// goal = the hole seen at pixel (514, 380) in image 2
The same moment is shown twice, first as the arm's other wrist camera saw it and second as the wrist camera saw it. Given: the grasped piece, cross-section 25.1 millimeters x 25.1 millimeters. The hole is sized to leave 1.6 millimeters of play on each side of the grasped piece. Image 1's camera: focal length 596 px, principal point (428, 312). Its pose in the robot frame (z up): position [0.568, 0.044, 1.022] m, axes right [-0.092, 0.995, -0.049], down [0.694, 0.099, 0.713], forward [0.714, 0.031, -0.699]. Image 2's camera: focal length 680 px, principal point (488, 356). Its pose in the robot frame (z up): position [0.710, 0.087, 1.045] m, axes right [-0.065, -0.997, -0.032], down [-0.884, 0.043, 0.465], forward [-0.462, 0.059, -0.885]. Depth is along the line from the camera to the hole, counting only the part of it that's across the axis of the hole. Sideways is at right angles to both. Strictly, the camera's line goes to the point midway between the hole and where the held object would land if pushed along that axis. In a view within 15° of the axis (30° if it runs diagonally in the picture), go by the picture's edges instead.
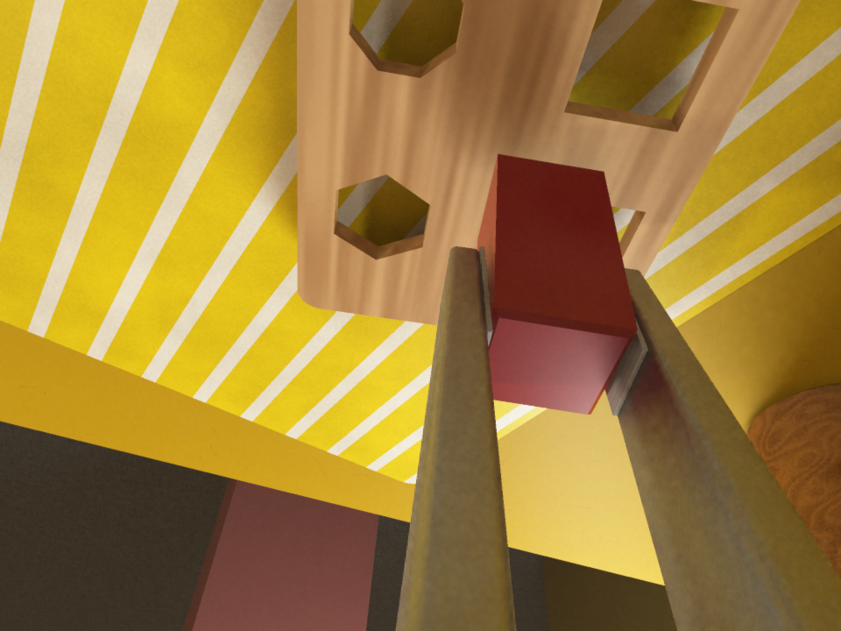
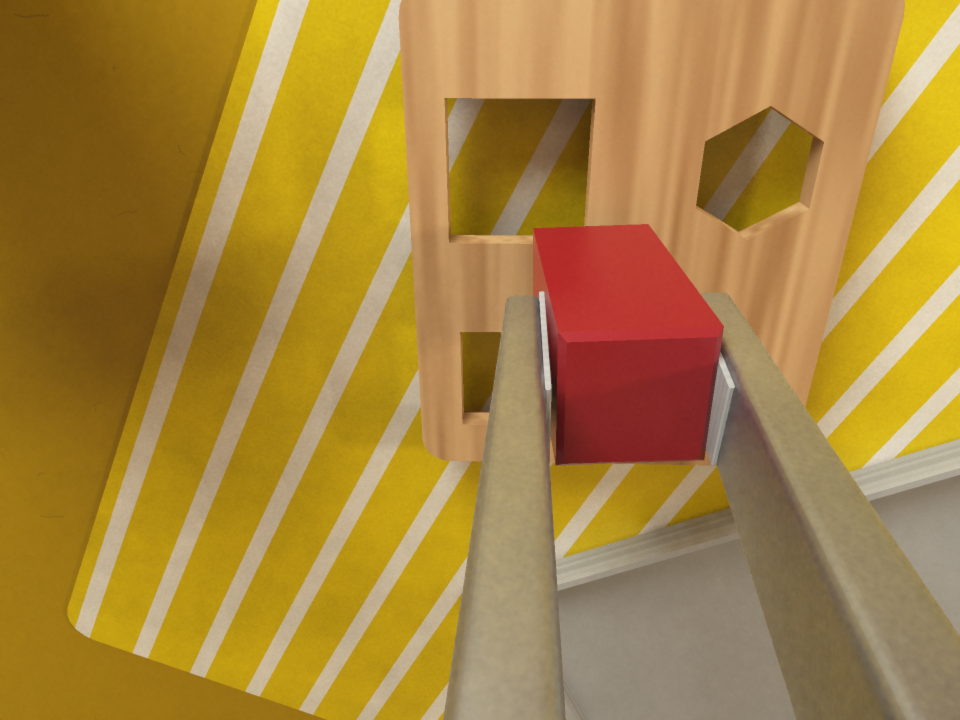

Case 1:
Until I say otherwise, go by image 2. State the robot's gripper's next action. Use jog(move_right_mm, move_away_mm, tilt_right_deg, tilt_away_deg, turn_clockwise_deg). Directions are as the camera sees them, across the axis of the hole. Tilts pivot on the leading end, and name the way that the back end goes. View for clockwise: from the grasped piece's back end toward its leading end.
jog(-20.3, 31.1, -3, -1, 2)
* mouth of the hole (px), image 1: (645, 64)
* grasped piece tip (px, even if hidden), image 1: (537, 204)
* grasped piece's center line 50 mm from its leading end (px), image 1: (545, 355)
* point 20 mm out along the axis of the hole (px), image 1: (666, 106)
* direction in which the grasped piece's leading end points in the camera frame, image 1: [0.10, -0.70, 0.71]
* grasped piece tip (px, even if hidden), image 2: (587, 277)
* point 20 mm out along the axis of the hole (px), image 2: (514, 422)
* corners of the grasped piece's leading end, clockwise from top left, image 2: (538, 231), (641, 227), (634, 321), (537, 324)
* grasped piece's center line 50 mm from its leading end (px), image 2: (632, 392)
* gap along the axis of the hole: 11.1 mm
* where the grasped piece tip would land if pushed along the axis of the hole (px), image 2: (583, 261)
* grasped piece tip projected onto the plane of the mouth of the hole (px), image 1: (533, 179)
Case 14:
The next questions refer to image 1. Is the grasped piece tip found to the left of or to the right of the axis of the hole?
left
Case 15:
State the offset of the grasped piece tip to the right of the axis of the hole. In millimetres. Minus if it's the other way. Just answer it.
-31.6
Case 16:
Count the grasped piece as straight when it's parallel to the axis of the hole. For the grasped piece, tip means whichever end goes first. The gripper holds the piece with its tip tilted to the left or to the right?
The tip is tilted to the right.
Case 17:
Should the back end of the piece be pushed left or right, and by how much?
Right, 2°
